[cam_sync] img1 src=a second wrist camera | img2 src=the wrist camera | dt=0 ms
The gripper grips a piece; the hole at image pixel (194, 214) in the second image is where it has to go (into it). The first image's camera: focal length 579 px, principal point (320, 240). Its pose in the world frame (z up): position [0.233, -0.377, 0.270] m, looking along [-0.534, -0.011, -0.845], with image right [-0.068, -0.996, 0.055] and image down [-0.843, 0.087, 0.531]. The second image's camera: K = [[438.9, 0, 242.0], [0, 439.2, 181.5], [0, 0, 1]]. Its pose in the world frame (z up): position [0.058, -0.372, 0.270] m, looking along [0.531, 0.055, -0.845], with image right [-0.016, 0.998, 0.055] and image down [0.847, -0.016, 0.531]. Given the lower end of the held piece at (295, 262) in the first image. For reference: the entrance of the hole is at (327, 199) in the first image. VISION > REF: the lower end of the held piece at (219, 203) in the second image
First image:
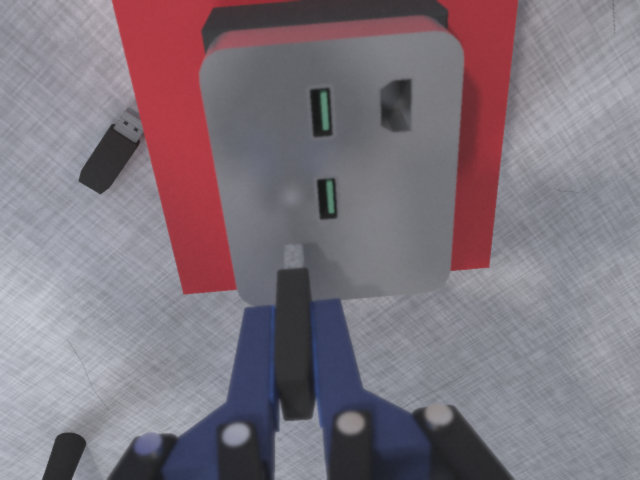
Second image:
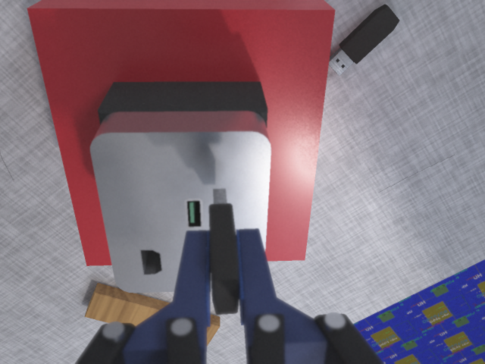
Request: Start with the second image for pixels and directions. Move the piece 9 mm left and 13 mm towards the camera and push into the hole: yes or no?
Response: No. That move goes the wrong way. Tilt the piece's tail end 3° away from the camera, pivoting on its tip. Move the piece 9 mm left and 13 mm away from the camera. Then slide it straight in.

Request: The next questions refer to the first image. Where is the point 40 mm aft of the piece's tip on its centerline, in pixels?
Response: (295, 377)

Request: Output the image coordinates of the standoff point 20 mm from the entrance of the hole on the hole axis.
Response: (332, 238)

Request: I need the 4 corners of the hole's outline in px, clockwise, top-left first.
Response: (316, 179), (335, 177), (337, 218), (319, 219)

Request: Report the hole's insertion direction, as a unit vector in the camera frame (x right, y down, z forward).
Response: [-0.06, -0.53, 0.85]

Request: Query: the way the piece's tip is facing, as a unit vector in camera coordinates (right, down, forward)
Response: [-0.03, -0.57, 0.82]

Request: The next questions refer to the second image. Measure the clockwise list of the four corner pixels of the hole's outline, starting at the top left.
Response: (186, 200), (200, 200), (201, 226), (188, 226)

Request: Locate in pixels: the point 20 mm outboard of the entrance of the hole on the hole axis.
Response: (192, 248)

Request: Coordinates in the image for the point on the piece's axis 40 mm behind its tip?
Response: (225, 281)

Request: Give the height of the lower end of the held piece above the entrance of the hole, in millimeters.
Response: 11 mm

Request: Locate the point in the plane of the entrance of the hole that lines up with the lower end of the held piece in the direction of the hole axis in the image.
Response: (219, 186)

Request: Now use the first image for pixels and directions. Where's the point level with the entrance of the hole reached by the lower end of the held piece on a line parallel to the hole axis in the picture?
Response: (295, 240)
